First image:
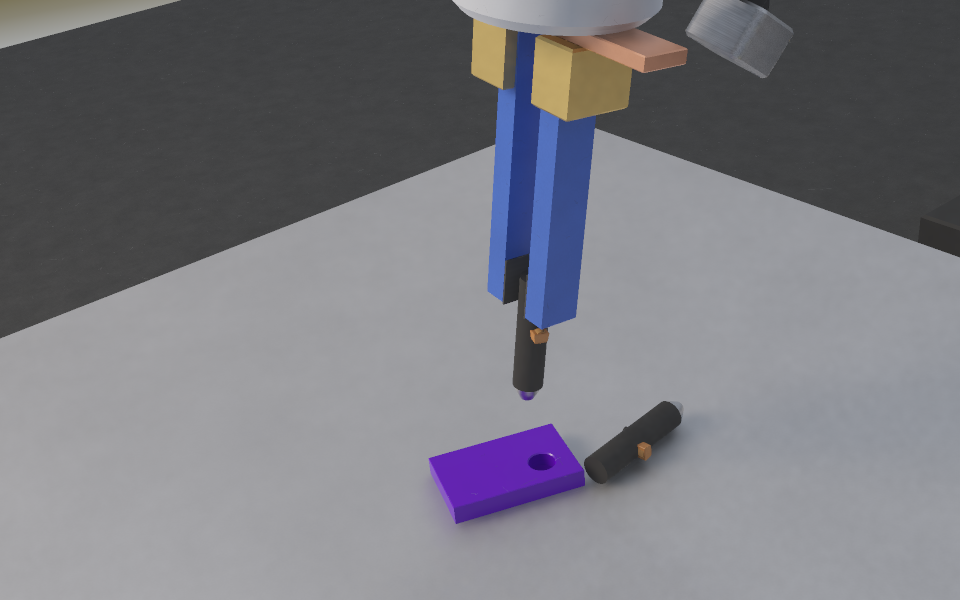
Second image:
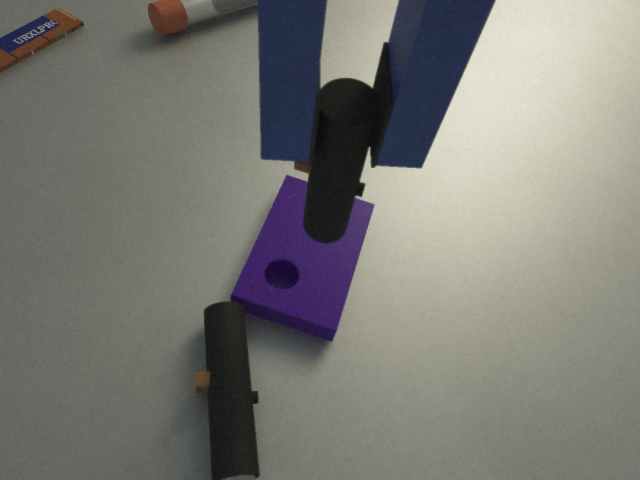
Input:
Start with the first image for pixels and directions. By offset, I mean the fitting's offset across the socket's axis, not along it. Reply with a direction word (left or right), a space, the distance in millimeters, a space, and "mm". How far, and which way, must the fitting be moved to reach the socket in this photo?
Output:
right 4.3 mm

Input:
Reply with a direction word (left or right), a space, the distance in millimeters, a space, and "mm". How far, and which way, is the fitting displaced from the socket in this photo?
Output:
left 4.3 mm

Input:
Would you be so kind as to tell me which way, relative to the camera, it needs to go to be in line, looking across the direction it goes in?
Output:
Toward the camera

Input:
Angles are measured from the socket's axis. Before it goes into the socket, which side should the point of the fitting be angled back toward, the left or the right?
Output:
It should be angled back toward the right.

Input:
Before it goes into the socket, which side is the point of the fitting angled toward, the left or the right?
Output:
It's angled toward the left.
